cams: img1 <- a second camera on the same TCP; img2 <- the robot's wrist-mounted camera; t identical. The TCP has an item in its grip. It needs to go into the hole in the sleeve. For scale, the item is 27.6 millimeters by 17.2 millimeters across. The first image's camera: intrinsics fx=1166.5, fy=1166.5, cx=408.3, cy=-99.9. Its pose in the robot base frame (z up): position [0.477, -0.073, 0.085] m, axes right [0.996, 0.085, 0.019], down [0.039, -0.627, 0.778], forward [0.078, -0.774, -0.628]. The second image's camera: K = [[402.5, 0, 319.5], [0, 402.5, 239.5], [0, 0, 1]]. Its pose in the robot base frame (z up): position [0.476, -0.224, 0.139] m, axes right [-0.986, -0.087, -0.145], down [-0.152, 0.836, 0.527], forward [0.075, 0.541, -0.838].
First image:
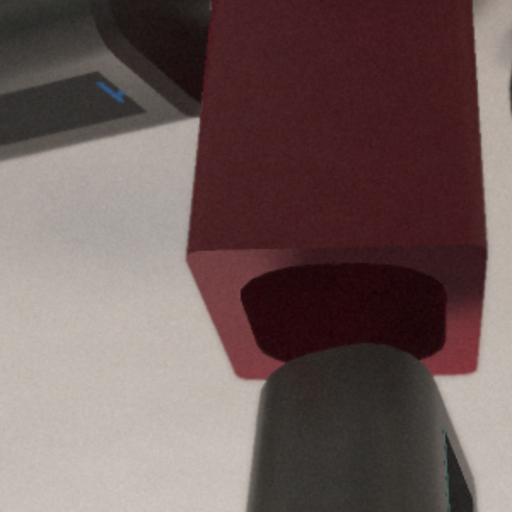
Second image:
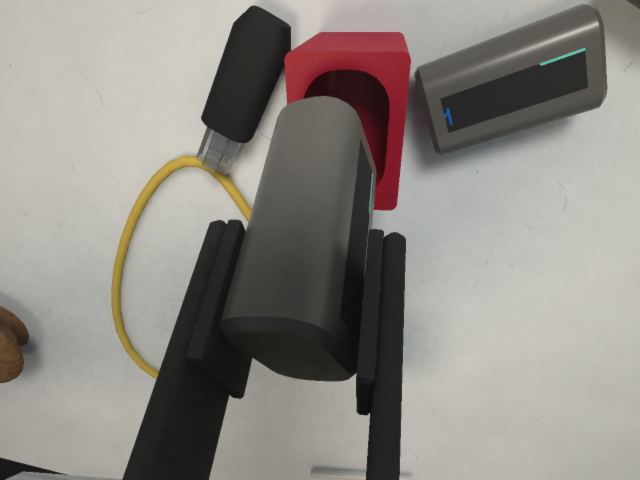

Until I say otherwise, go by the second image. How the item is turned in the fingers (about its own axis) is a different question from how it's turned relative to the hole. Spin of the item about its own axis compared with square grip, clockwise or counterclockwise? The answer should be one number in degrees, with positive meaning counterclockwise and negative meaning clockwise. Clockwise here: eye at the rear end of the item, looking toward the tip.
15
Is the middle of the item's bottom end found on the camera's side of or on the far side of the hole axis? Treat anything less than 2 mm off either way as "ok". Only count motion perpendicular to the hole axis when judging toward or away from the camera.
ok
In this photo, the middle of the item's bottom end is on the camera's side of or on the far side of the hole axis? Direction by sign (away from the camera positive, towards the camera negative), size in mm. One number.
-0.9
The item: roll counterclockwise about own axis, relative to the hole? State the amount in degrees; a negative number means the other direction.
15
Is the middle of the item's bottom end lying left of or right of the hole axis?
left
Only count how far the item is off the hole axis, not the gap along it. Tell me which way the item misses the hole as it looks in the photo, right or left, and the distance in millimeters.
Left, 2.7 millimeters
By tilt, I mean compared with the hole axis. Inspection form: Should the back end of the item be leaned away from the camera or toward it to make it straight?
The back end should be leaned 25° toward the camera.
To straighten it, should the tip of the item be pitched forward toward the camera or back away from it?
The tip should be pitched back away from the camera.
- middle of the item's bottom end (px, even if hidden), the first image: (370, 437)
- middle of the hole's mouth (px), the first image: (347, 321)
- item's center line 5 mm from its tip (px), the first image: (369, 482)
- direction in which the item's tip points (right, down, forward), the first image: [-0.02, -0.43, 0.90]
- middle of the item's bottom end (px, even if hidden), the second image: (330, 145)
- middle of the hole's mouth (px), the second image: (345, 137)
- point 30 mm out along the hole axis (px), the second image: (329, 191)
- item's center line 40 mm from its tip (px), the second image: (300, 320)
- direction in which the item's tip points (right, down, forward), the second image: [0.14, -0.84, 0.53]
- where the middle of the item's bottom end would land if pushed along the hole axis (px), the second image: (335, 130)
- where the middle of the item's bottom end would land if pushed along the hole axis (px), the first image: (370, 326)
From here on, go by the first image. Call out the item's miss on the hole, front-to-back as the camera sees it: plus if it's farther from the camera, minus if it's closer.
+1.6 mm
